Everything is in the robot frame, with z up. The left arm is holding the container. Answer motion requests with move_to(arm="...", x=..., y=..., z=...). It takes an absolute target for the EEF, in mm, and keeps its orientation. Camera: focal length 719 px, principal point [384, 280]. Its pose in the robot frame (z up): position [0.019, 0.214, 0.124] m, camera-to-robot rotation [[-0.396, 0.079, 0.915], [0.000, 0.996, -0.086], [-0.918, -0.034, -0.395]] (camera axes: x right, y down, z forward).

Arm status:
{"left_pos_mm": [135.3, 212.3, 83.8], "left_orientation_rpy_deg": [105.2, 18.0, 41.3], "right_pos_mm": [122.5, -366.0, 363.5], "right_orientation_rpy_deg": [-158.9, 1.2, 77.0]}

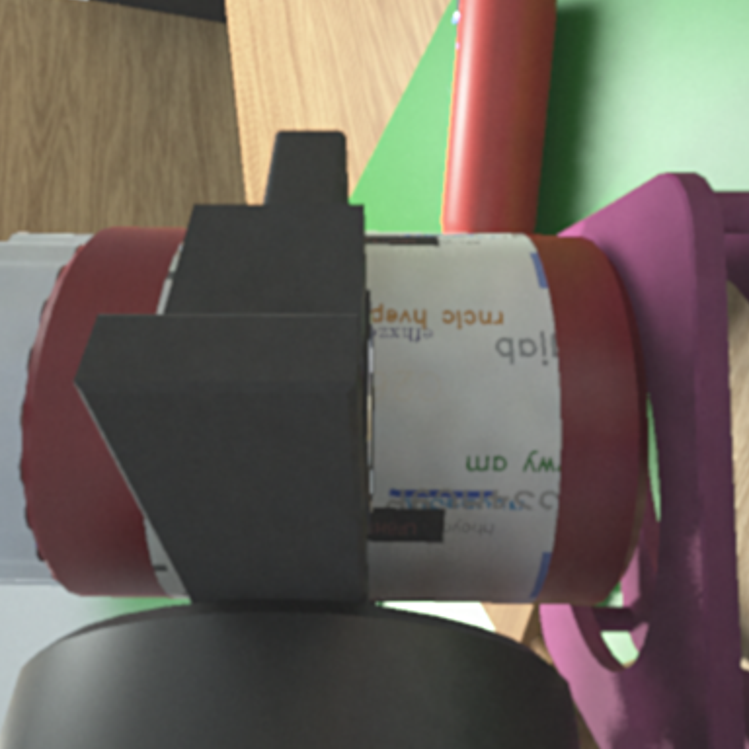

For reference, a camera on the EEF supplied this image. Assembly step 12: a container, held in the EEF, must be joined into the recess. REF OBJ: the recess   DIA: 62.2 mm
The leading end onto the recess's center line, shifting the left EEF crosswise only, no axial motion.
move_to(arm="left", x=140.8, y=219.9, z=81.4)
